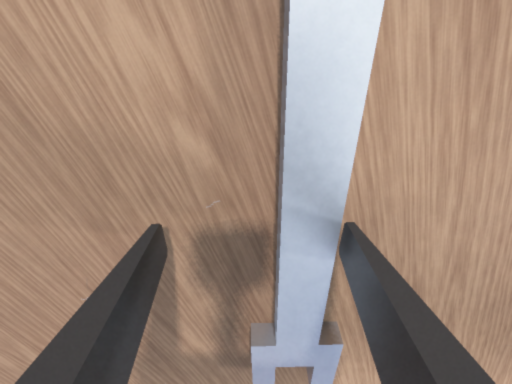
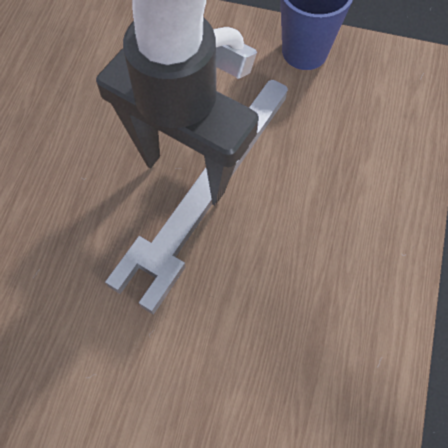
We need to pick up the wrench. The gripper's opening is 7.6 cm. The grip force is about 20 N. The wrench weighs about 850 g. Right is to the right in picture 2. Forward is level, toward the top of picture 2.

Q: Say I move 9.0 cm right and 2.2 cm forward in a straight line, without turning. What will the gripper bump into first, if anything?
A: The wrench
